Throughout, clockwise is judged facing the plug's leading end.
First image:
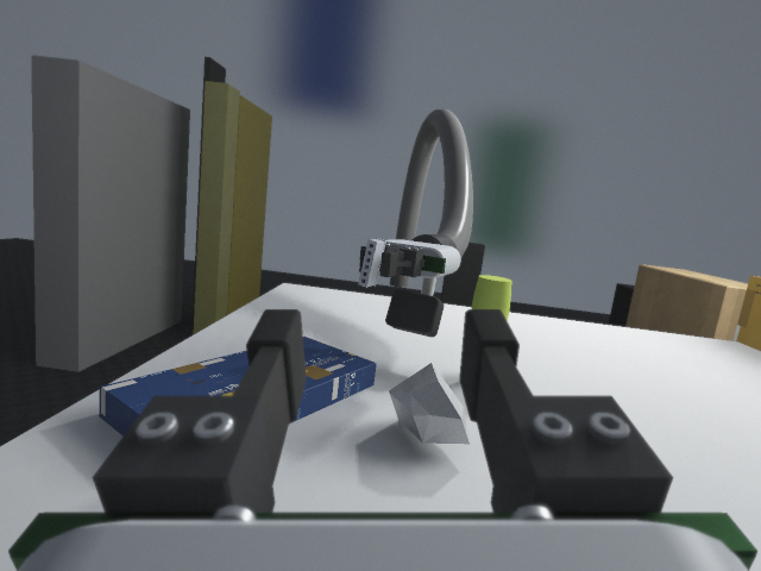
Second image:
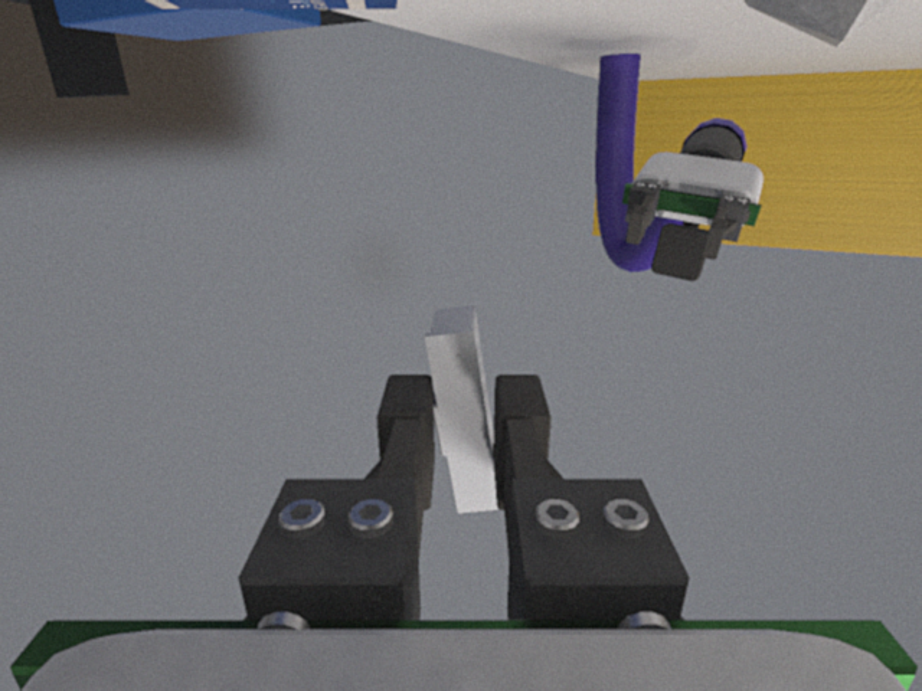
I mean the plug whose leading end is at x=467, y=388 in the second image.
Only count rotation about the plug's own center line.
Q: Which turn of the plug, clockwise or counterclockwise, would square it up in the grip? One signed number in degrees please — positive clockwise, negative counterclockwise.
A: -8.3
